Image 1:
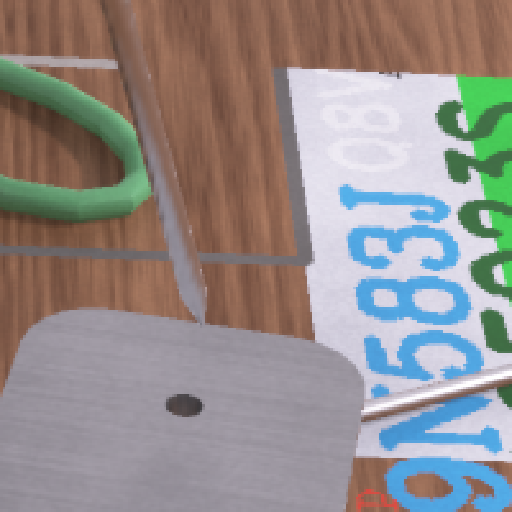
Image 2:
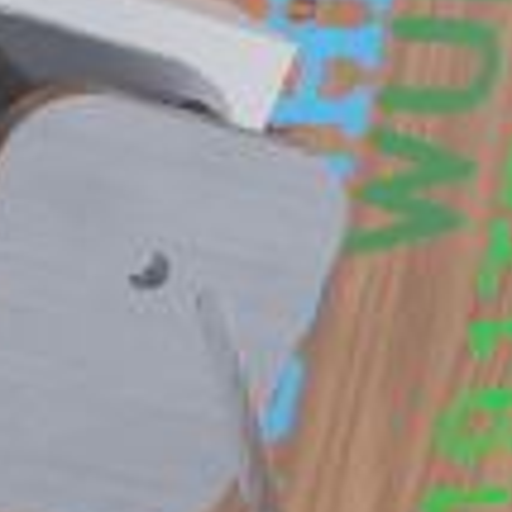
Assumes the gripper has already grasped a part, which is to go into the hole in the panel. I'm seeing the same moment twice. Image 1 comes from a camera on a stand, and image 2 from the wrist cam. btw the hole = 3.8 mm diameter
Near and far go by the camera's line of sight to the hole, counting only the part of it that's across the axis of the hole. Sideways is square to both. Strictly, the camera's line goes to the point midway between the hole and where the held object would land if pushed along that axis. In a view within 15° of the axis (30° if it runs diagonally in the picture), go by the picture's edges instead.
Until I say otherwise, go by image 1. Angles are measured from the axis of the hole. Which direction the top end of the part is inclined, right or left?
It is inclined to the left.

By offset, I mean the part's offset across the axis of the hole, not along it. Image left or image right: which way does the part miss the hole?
Image right

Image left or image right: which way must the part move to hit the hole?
Image left

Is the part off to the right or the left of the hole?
It's off to the right.

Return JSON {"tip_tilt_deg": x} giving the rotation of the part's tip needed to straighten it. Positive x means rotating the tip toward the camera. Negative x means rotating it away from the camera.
{"tip_tilt_deg": 5}

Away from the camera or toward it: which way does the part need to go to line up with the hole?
toward

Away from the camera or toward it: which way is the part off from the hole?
away
